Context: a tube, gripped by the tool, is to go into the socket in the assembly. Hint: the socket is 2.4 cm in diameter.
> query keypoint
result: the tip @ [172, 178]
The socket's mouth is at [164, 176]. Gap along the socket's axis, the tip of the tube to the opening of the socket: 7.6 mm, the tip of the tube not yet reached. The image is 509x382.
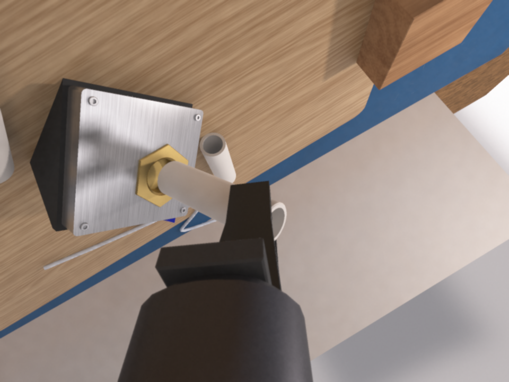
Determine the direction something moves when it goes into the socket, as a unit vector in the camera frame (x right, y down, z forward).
[-0.78, -0.31, 0.55]
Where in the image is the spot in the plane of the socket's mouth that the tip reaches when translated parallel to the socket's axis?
[165, 174]
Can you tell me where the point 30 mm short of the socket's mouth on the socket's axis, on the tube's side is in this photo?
[193, 190]
